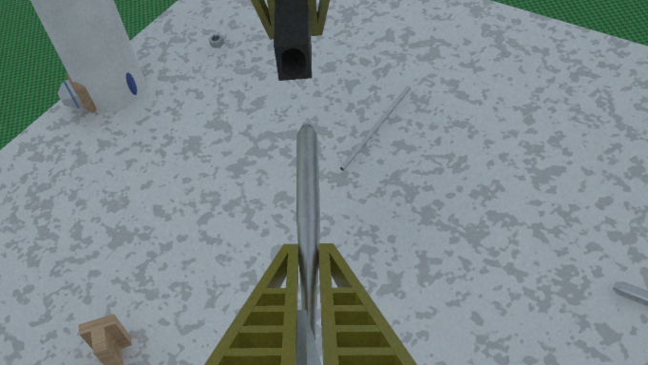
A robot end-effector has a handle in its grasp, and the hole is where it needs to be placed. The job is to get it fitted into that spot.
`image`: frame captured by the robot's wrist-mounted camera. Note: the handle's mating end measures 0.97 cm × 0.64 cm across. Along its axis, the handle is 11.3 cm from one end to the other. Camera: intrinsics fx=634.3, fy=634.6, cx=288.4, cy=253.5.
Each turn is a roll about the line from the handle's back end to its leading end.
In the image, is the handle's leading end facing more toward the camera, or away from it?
away
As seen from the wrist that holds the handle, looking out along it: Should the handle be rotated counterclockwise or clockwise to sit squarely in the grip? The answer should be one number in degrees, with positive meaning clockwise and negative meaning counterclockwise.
7
